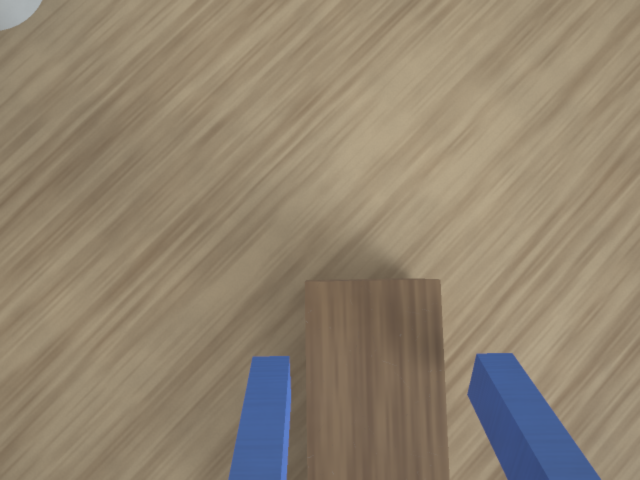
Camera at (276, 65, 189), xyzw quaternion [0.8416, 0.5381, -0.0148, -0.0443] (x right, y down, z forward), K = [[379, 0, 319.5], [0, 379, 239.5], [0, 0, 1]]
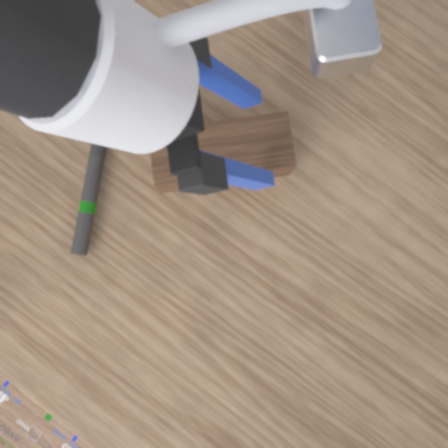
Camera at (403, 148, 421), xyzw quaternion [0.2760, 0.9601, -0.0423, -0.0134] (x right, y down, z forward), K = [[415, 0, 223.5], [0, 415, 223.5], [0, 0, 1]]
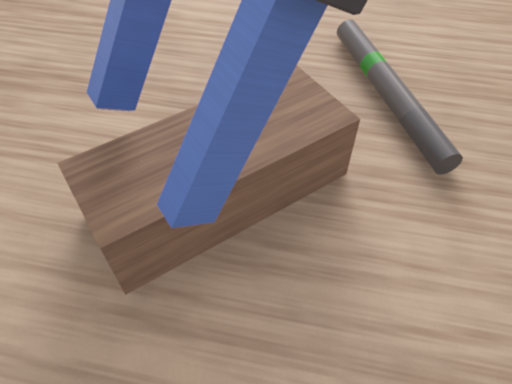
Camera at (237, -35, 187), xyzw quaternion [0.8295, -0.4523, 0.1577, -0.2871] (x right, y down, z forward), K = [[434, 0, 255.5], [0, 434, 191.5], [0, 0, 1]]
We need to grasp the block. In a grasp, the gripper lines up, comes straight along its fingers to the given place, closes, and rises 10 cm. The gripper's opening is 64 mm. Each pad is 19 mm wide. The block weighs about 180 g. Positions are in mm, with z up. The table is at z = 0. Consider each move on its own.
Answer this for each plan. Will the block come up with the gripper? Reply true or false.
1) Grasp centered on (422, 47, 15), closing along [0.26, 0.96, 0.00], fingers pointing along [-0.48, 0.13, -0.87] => false
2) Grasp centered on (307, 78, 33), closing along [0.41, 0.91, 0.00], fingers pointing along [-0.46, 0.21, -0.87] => true
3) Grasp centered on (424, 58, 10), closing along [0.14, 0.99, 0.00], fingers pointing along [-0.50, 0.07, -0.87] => false
